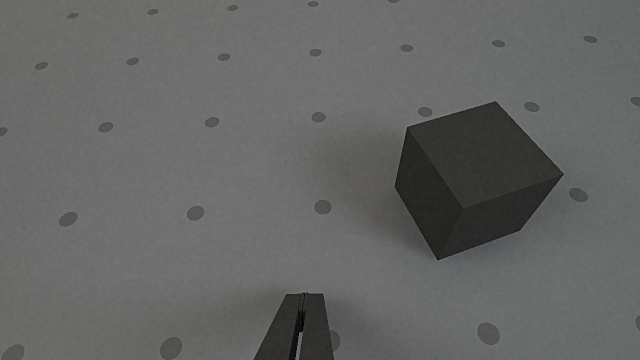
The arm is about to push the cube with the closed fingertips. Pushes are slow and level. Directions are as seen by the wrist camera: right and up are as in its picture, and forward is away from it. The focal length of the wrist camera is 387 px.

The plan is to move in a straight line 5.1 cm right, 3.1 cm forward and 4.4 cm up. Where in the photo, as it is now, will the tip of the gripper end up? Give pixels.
(419, 184)

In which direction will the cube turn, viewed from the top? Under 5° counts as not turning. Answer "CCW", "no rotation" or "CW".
CW

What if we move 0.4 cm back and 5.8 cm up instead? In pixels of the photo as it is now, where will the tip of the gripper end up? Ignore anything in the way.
(304, 149)

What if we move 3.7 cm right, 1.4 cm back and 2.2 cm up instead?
(411, 250)
